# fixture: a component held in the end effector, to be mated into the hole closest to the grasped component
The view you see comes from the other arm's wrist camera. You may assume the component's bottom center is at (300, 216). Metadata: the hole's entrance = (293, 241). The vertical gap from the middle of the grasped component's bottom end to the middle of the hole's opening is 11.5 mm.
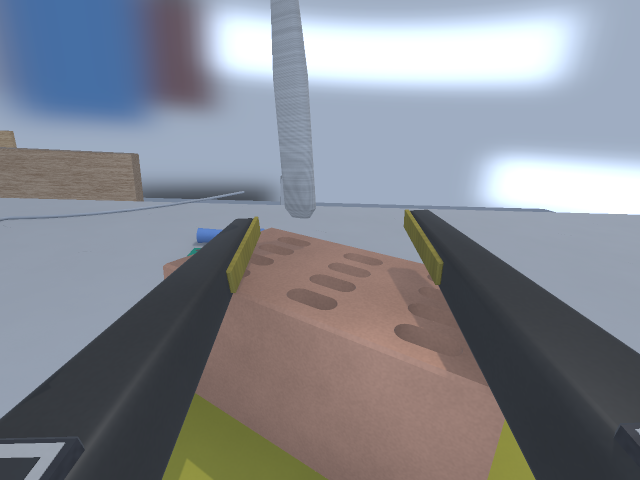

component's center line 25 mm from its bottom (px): (296, 157)
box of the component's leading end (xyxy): [291, 215, 310, 218]
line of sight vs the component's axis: 76 deg
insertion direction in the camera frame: [-0.06, 0.96, 0.29]
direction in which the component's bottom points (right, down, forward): [0.06, 0.95, 0.29]
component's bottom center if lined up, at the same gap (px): (294, 216)
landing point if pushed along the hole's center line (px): (299, 242)
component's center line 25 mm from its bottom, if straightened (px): (303, 157)

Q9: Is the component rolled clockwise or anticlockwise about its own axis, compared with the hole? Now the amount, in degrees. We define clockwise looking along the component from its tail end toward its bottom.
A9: 1 deg clockwise

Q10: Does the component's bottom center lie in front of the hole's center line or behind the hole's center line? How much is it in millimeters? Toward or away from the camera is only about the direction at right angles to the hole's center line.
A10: 0.6 mm in front
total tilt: 6 deg
